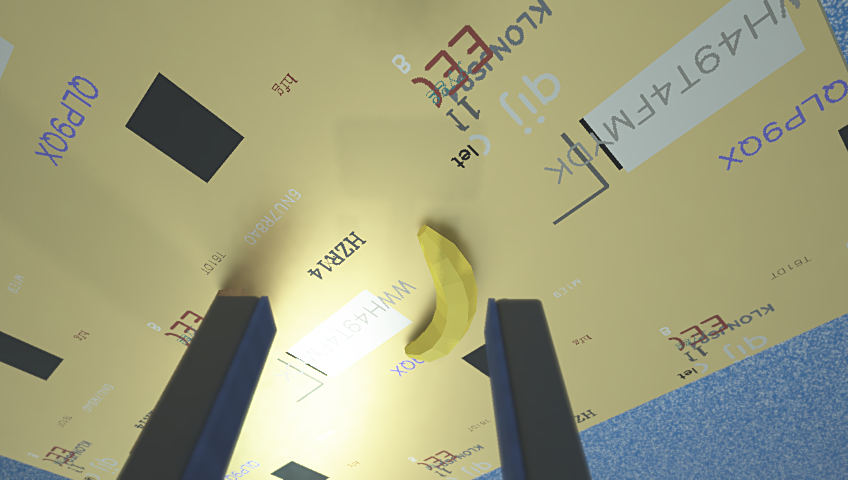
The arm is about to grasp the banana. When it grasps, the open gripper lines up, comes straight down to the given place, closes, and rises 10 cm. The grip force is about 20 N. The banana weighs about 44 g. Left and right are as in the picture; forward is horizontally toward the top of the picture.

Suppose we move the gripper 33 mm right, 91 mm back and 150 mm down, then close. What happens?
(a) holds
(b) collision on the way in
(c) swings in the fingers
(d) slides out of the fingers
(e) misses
b

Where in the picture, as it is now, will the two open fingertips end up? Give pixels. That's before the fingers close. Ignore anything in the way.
[427, 239] and [503, 240]
